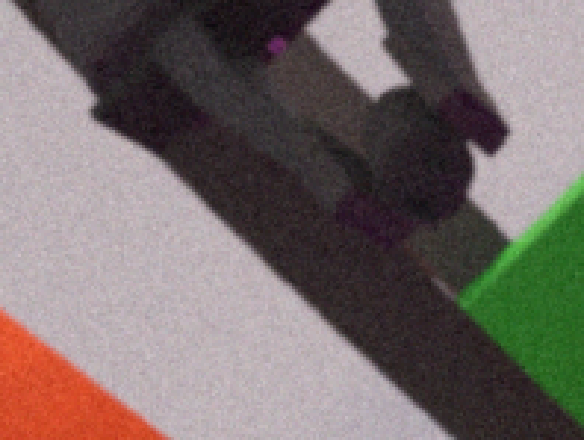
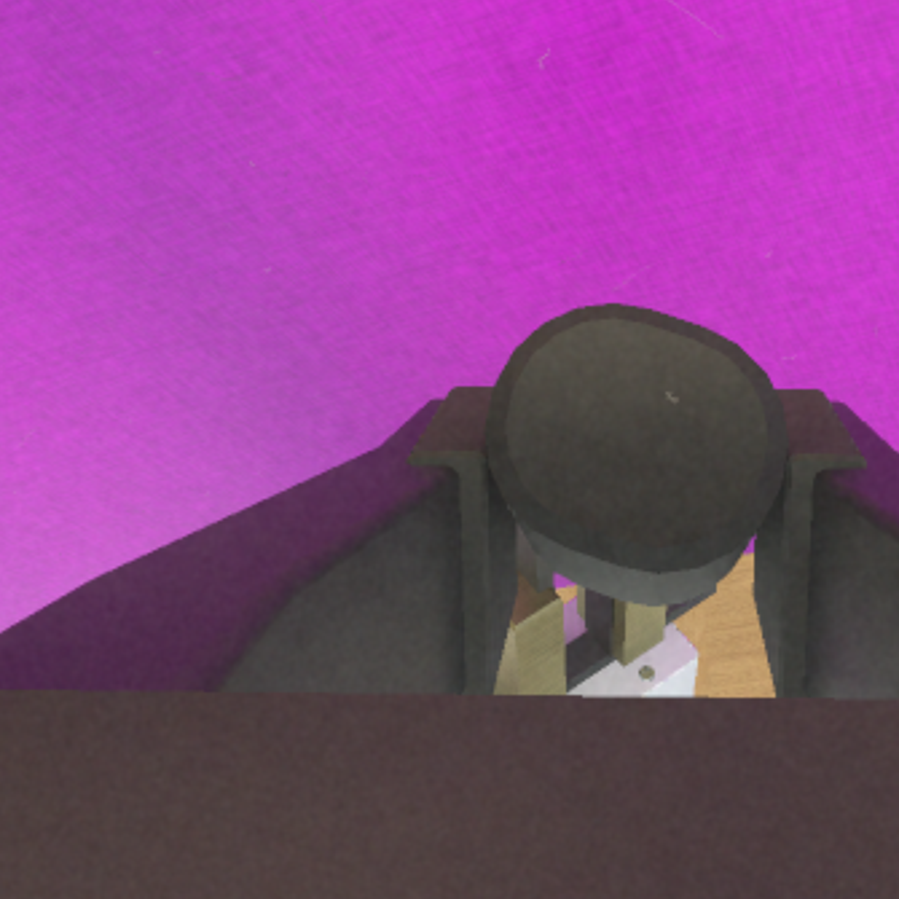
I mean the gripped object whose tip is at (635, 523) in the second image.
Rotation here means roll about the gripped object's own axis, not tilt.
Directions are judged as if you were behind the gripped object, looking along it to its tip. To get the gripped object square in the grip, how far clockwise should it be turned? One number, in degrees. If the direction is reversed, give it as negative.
-19
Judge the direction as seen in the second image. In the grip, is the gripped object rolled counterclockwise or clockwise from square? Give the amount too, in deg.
Clockwise, 19 deg
